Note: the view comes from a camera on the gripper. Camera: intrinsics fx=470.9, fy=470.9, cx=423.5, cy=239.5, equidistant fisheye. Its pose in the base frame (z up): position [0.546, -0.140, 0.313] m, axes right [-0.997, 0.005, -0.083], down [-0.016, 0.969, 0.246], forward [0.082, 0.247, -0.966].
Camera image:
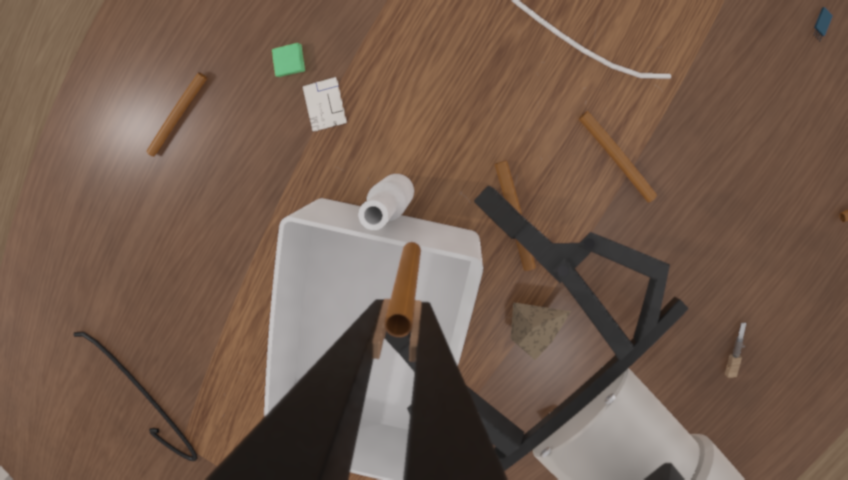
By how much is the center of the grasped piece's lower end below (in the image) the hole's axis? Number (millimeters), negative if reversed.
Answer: 12
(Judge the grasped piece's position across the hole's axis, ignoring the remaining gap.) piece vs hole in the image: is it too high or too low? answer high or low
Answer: low
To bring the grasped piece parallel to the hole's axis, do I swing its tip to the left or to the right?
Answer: right
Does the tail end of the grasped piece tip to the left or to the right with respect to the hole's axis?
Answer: right
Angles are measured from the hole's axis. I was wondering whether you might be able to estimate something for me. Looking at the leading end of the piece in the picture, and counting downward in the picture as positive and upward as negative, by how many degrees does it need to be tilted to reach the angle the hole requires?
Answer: +2°
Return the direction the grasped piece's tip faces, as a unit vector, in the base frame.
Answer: [0.05, -0.04, -1.00]
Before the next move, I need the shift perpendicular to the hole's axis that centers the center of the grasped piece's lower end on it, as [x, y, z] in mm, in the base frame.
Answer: [21.6, -12.3, 0.0]
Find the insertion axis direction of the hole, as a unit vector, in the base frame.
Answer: [0.00, 0.00, -1.00]
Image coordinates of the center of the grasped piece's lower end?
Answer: (411,250)
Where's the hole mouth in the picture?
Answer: (373,215)
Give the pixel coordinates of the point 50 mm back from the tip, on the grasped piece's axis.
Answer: (404,292)
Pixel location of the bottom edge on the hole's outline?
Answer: (373,224)
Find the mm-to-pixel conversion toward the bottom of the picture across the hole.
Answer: 1.9
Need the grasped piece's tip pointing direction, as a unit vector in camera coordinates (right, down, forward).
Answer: [0.03, -0.28, 0.96]
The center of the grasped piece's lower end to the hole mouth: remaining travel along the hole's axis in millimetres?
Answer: 20 mm
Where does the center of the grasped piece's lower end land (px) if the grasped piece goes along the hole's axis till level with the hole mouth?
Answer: (416,239)
